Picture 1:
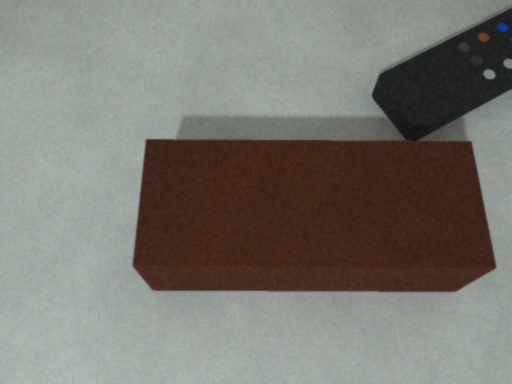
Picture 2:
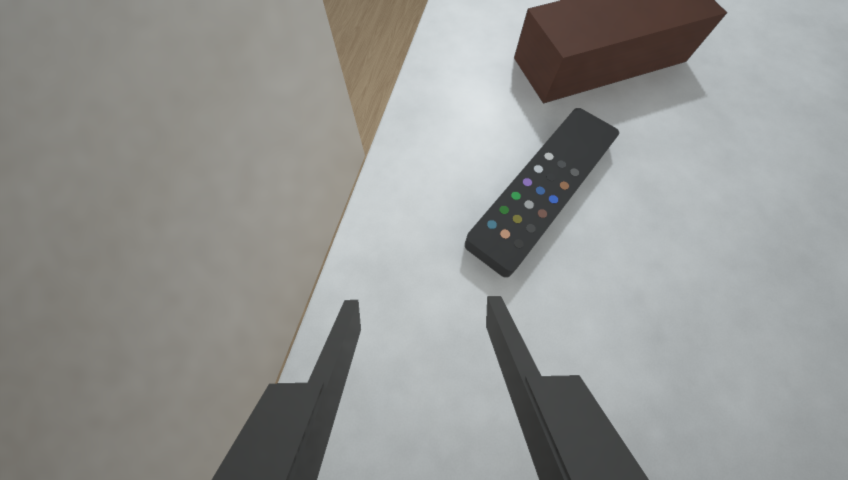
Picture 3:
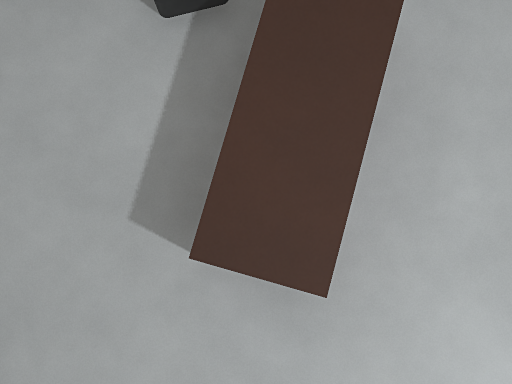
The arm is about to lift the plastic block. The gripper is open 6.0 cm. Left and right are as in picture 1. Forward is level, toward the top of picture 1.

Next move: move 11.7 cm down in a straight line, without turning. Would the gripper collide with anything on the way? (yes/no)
yes
